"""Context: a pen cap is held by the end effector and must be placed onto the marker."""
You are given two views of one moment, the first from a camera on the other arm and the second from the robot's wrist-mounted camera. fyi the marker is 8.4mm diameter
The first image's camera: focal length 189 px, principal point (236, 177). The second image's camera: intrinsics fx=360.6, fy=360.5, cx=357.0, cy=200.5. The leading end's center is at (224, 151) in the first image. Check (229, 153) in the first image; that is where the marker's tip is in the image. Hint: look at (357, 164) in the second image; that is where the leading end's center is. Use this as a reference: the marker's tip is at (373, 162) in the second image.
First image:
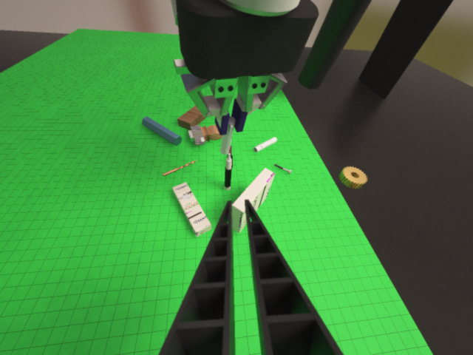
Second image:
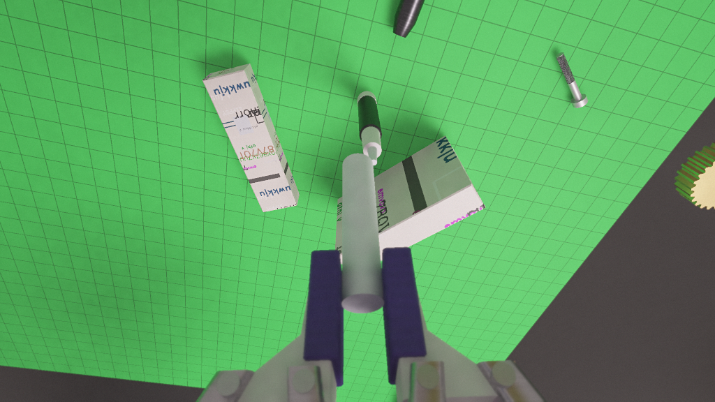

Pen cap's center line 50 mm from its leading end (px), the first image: (229, 124)
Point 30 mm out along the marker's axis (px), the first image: (230, 135)
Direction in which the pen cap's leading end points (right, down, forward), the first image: [-0.16, 0.47, 0.87]
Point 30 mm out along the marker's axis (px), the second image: (378, 206)
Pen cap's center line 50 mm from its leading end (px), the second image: (362, 283)
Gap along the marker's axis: 5 mm
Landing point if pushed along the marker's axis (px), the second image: (357, 158)
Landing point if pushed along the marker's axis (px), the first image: (224, 154)

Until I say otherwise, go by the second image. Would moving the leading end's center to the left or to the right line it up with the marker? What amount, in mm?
Right, 6 mm

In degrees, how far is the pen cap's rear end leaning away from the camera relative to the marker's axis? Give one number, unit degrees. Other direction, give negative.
13

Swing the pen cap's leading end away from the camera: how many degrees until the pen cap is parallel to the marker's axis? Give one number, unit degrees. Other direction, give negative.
13

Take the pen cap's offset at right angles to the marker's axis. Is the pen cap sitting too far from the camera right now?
No

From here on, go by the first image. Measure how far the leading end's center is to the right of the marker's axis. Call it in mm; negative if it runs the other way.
-6

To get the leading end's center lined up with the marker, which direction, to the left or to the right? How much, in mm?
Right, 6 mm
